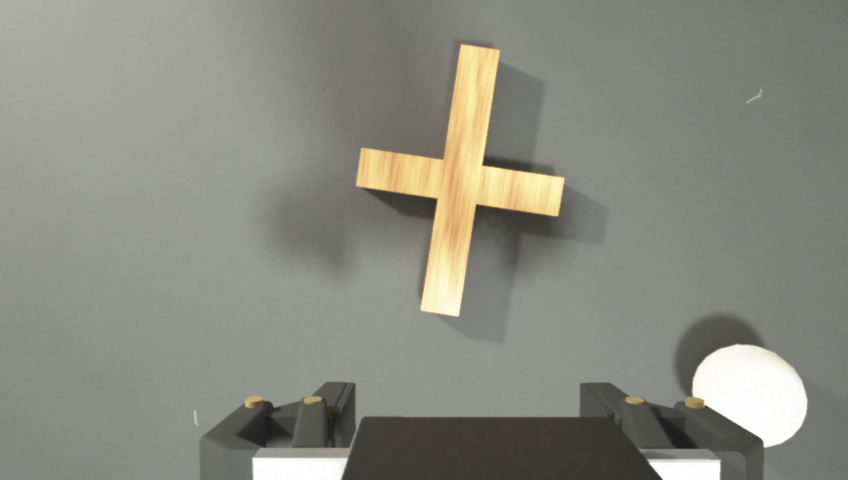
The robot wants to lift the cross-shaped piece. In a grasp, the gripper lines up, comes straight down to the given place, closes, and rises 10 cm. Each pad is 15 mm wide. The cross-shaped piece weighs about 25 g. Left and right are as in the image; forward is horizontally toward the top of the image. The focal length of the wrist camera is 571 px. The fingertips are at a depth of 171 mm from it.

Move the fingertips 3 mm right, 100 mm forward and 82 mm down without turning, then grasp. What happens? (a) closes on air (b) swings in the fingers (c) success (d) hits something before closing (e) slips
c
